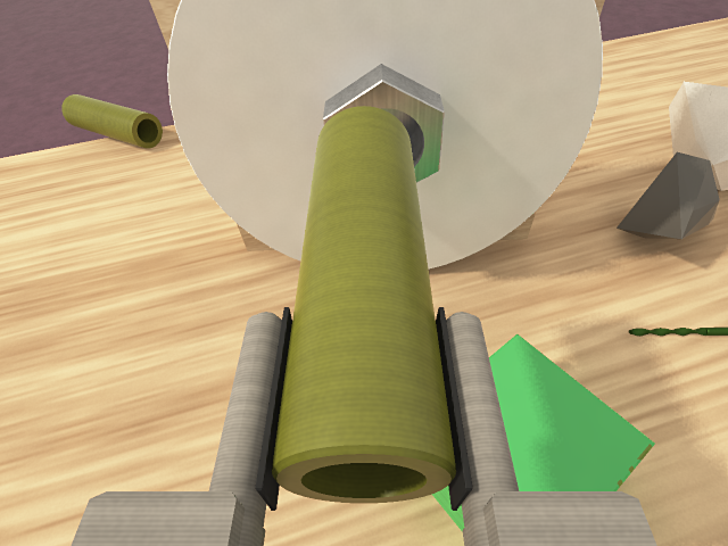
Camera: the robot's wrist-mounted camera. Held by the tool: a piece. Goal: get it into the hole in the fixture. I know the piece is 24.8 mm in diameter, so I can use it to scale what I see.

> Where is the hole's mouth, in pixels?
[384, 146]

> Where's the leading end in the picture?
[364, 151]

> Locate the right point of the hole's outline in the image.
[424, 145]

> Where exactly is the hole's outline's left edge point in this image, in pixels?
[344, 148]

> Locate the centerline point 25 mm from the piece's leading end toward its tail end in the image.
[364, 213]

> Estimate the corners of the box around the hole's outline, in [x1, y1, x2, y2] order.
[344, 108, 424, 180]

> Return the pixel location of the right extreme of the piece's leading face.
[410, 149]

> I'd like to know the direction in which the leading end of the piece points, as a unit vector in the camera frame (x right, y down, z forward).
[0.00, -0.75, 0.66]

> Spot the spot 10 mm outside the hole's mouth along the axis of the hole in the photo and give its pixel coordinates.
[385, 163]

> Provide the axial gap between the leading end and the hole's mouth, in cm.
2.87

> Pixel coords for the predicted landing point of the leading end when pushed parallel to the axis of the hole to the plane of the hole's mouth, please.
[364, 100]

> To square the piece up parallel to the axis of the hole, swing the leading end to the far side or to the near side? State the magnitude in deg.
0°

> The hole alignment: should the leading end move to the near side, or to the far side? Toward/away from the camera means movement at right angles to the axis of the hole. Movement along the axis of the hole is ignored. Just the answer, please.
far side

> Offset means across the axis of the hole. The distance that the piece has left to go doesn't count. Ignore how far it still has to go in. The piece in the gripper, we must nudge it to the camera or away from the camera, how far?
Away from the camera, 16.6 mm.
